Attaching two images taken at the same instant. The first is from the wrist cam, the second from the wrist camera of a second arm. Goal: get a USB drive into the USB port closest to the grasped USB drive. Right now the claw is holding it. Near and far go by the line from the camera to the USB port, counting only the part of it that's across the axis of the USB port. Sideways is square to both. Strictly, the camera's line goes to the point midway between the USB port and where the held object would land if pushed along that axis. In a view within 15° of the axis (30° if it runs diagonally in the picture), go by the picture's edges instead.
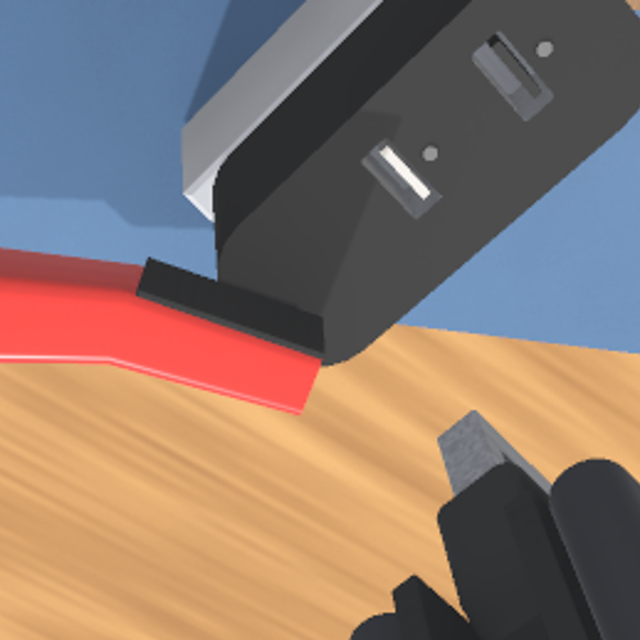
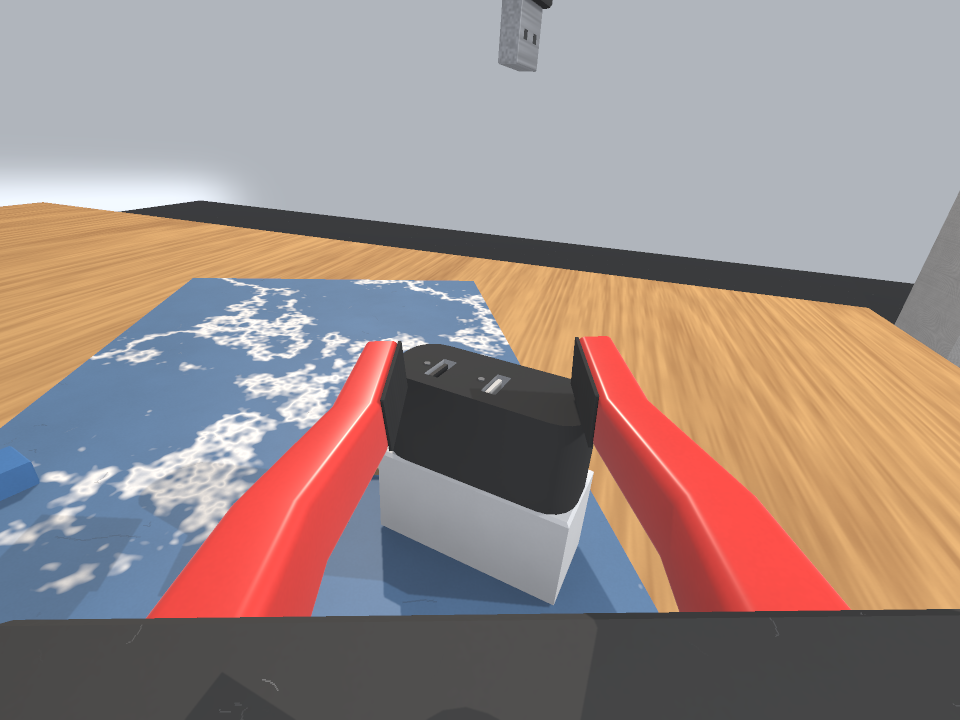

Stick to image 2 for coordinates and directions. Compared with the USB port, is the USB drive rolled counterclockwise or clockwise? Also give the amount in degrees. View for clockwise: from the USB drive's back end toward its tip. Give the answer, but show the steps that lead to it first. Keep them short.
Across its tip, its midline runs from (508, 67) to (527, 68)
Matched to the USB port, that would run from (508, 67) to (527, 68)
So it's rolled about 0°
So: 0 degrees
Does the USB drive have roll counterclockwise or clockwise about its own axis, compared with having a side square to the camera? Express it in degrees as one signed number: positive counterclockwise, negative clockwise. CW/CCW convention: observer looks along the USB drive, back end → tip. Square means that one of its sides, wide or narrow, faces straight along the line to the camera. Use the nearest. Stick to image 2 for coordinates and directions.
-23
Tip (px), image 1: (494, 462)
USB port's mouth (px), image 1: (401, 179)
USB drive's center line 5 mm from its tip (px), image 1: (505, 490)
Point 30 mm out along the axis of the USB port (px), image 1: (433, 265)
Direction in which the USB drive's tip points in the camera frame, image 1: [0.00, -0.60, 0.80]
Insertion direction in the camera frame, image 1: [0.00, -0.60, 0.80]
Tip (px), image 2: (517, 68)
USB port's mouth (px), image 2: (496, 384)
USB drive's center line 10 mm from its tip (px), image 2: (522, 12)
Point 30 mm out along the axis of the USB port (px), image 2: (505, 289)
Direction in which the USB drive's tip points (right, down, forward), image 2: [-0.06, 0.90, 0.44]
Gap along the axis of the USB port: 81.5 mm
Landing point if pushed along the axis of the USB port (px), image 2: (490, 389)
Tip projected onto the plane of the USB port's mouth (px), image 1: (385, 160)
